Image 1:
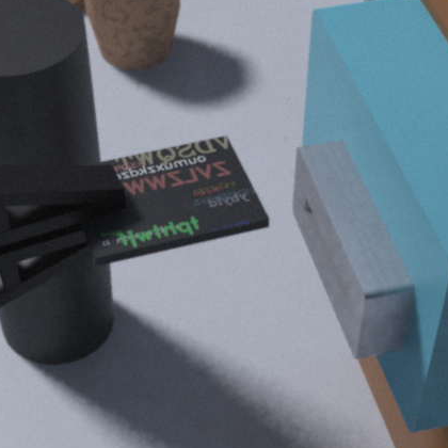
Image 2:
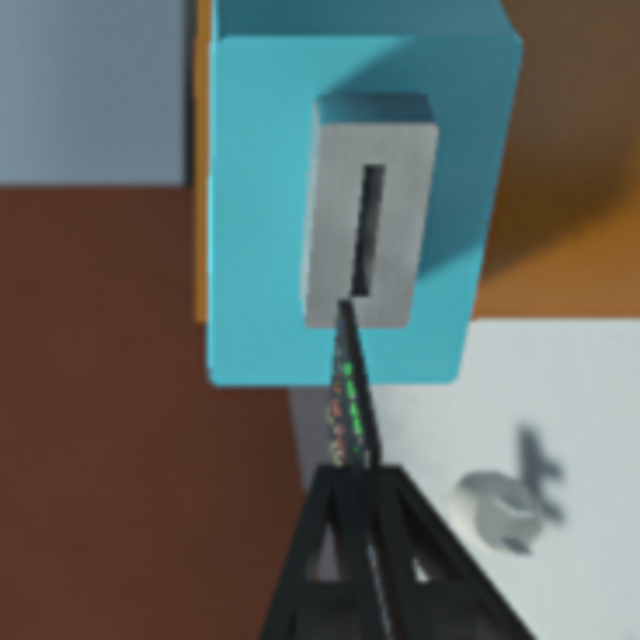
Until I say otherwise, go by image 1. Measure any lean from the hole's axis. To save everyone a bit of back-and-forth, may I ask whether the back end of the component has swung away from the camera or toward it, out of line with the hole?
Toward

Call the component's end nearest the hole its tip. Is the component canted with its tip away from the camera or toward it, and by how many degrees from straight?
Tip away from the camera, 3°

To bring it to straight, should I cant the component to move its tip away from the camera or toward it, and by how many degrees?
Tip toward the camera, 3°

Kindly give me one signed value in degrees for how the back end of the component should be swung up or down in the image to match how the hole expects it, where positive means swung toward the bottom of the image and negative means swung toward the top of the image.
-3°

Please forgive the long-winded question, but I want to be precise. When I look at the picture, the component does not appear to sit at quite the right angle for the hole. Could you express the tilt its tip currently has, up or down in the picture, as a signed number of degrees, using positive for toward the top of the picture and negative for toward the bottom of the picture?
+3°

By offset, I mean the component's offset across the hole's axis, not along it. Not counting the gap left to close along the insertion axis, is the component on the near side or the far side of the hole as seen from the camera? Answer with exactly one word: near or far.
far

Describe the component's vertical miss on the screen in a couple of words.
Too far up
